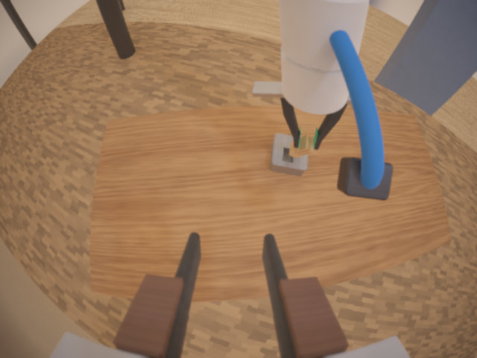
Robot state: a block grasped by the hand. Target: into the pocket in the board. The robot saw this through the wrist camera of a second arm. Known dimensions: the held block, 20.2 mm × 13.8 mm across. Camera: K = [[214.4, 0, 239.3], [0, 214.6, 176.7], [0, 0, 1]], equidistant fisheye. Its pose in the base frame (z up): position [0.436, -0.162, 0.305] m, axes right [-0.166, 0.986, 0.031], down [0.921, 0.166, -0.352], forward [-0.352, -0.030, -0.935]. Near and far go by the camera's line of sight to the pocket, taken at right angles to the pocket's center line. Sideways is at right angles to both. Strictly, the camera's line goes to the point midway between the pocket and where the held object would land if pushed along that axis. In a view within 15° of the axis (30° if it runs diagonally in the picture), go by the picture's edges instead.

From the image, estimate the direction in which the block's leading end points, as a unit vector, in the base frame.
[-0.08, -0.42, -0.90]
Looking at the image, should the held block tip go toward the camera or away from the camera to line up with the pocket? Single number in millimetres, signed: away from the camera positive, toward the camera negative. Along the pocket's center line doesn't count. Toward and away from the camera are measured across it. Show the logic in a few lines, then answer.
Leading end at [293, 150], pocket at [288, 154]
Gap along the axis ≈ 12.6 mm
Pushed straight in, it lands at [291, 154]
Its miss has a component of 1.7 px away from the camera
Scale that way ≈ 0.57 px/mm
Offset = 1.7 / 0.57 = 3.0 mm
Answer: -3.0
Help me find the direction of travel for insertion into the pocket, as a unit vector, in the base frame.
[0.00, 0.00, -1.00]
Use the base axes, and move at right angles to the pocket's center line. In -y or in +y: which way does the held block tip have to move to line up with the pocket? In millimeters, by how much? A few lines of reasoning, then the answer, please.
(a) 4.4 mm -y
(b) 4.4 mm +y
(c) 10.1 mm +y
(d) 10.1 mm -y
Move right ≈ -3.5 mm, along [0.36, 0.93, 0.00]
Move away from the camera ≈ -3.1 mm, along [-0.93, 0.36, 0.00]
y: -3.5 × 0.93 + -3.1 × 0.36 = -4.4 mm
Answer: a
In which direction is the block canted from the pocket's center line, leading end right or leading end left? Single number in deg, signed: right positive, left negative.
-25
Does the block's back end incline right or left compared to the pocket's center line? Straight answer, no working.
Right
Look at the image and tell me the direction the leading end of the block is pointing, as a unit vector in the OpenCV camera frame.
[-0.43, 0.18, 0.89]
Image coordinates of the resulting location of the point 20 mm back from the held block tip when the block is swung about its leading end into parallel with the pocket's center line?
[297, 143]
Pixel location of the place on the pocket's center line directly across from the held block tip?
[290, 150]
